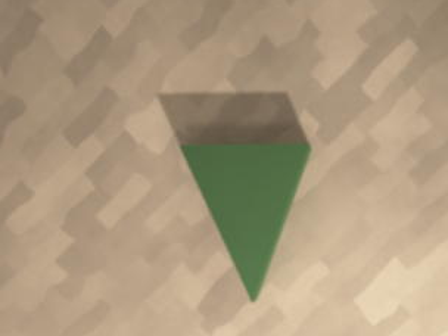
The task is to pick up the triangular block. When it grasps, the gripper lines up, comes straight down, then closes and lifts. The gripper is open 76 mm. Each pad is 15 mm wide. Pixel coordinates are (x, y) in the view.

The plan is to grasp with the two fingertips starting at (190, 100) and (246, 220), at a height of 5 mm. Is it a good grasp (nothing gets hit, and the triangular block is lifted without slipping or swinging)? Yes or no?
No
